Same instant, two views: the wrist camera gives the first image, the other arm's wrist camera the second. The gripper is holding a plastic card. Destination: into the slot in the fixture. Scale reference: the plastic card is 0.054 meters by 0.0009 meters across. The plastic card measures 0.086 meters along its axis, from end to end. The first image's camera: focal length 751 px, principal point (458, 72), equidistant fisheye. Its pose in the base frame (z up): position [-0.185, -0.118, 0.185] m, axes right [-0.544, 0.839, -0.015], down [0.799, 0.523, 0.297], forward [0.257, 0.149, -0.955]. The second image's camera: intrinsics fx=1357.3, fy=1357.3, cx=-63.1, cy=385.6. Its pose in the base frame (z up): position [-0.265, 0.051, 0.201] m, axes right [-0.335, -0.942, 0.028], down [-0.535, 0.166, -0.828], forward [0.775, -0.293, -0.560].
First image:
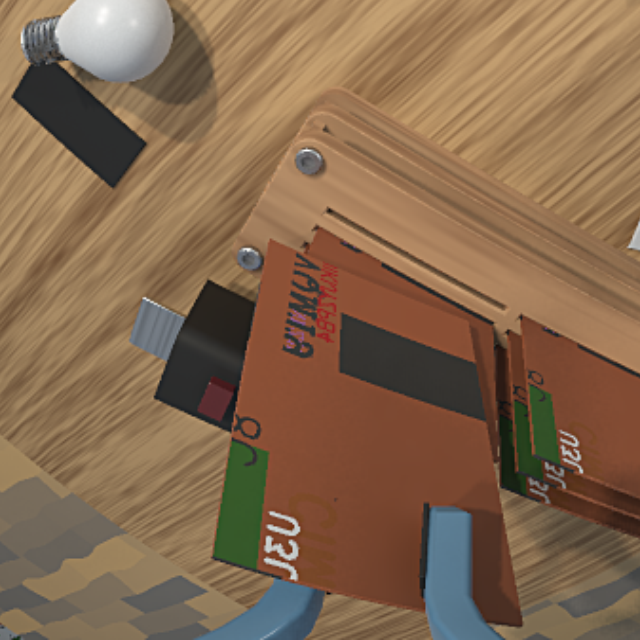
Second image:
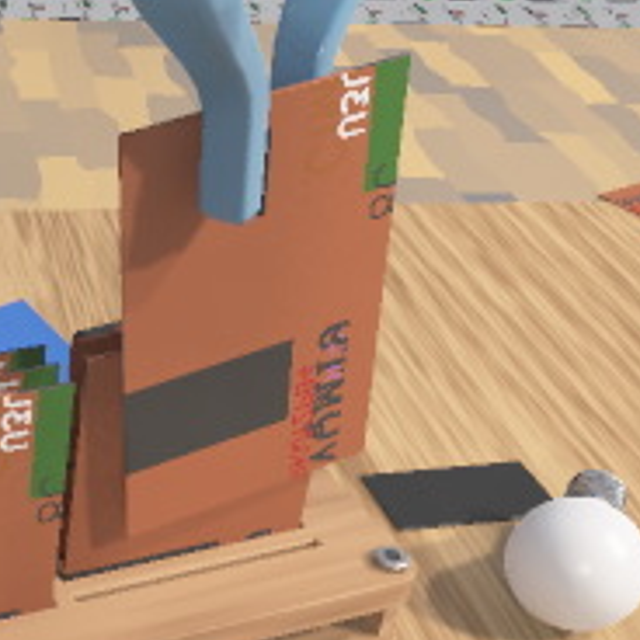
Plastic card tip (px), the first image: (371, 283)
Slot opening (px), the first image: (418, 264)
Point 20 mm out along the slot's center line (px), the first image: (413, 308)
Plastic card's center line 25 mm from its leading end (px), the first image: (372, 352)
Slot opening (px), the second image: (198, 568)
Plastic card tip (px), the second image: (247, 493)
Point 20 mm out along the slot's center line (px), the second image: (212, 490)
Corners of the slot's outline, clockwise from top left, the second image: (76, 594), (310, 540), (314, 544), (80, 599)
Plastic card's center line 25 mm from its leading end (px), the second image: (252, 393)
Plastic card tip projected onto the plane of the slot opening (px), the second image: (236, 548)
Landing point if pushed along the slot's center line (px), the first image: (378, 253)

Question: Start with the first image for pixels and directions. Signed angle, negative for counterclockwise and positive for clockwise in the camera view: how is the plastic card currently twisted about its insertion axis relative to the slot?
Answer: -2°

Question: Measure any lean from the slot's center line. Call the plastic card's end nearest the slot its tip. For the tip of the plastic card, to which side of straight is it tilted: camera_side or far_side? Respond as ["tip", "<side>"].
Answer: ["tip", "camera_side"]

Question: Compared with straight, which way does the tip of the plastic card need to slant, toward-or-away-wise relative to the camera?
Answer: Away from the camera

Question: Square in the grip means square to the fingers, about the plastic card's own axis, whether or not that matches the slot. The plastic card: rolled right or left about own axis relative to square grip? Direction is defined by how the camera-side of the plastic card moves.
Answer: Right

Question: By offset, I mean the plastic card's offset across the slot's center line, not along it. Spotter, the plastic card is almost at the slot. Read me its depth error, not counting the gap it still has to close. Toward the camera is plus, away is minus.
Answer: +1.2 mm

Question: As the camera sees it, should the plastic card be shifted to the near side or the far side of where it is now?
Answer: the far side

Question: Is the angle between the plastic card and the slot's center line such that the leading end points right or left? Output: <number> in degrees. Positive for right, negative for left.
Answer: -7

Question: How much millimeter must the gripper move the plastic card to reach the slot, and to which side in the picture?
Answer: 10.8 mm to the right

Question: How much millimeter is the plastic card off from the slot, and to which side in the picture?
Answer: 10.8 mm to the left

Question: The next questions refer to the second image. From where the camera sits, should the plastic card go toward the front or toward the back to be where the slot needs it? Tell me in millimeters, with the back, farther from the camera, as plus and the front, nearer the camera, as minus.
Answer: -8.6 mm
